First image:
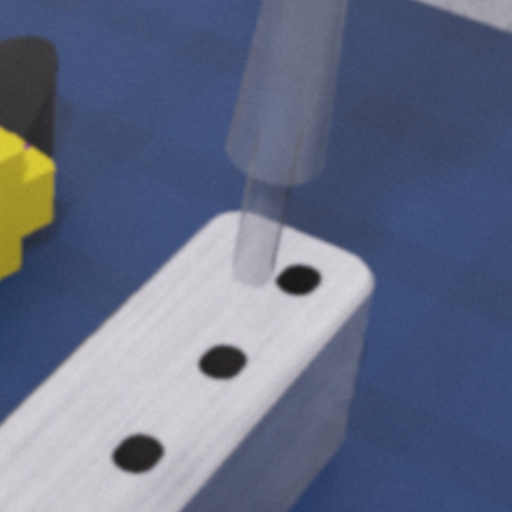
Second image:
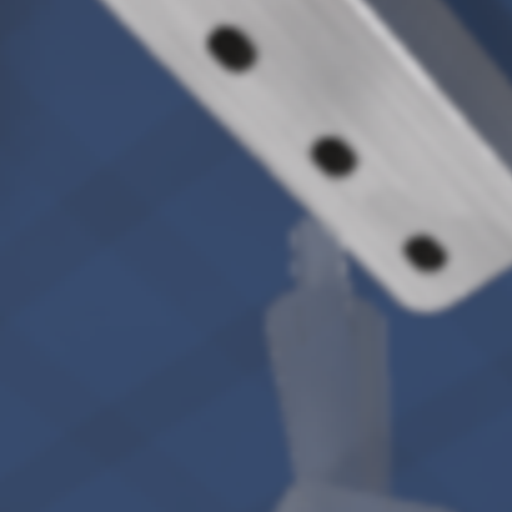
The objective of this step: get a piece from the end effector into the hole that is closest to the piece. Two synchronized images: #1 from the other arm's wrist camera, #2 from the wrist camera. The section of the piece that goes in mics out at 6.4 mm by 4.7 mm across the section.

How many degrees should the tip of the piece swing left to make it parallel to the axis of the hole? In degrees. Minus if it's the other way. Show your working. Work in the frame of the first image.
Tip at (251, 272)
30 mm back along its center line: (298, 38)
If it were straight, that would be at (282, 52)
The difference has a component of 14.2 px right
At about 9.64 px/mm, that's 14.2 / 9.64 = 1.5 mm
Its back end leans asin(1.5 / 30) = 3° that way, so its tip points left
Answer: -3
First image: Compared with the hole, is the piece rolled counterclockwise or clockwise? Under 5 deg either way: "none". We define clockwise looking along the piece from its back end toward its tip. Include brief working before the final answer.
Across its tip, its midline runs from (230, 269) to (272, 275)
Matched to the hole, that would run from (233, 264) to (269, 280)
So it's rolled about 28° counterclockwise
Answer: counterclockwise
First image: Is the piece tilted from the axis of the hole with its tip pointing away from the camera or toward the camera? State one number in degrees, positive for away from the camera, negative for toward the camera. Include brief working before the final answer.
If it were straight, the piece would be seen about 51° from end-on
It's seen about 58° from end-on
Its back end leans 58 - 51 = 7° away from the camera, so its tip points toward the camera
Answer: -7
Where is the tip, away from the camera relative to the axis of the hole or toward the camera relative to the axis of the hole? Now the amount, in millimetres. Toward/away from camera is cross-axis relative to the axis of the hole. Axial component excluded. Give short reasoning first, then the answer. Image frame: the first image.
The first image: tip at (251, 272), hole at (222, 361)
The second image: tip at (316, 234), hole at (333, 157)
Let g be the gap along the axis, d the offset away from the first image's camera, and s the offset to the right in the first image
s ≈ 1.9 mm
In the first image it looks 10.6 mm out along the axis: 0.74 g + 0.67 d = 10.6
In the second image it looks -2.0 mm across the axis (right is positive): 0.91 d - 0.42 s = -2.0
Solving: g = 15.5 mm, d = -1.3 mm
Answer: 1.3 mm toward
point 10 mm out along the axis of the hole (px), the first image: (231, 299)
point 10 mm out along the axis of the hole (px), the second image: (333, 200)
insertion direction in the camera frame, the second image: [0.00, -0.72, 0.69]
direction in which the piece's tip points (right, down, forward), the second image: [-0.08, -0.78, 0.62]
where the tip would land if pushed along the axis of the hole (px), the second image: (318, 165)
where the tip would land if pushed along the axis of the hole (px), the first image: (237, 371)
